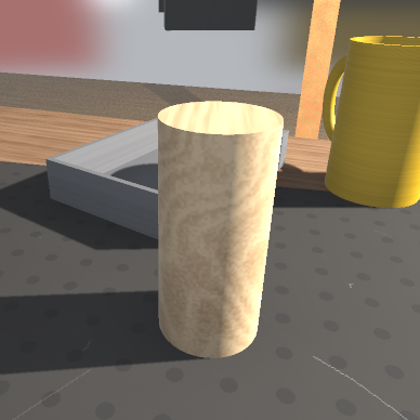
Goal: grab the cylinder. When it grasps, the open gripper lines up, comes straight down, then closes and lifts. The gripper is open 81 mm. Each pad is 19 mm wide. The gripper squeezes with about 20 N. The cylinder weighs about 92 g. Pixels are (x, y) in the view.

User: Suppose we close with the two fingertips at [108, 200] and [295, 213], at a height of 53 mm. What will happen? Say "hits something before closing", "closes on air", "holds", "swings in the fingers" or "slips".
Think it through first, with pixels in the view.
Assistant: Way in: clear.
The fingers overlap it by 43 mm from their tips.
Width at the pads: 44 mm
Once gripped, the pads press on it about 5° from head-on.
Weight: about 92 g
Center of mass: [212, 229], 11 mm horizontally from the middle of where it's gripped
The pads can hold that.
Answer: holds
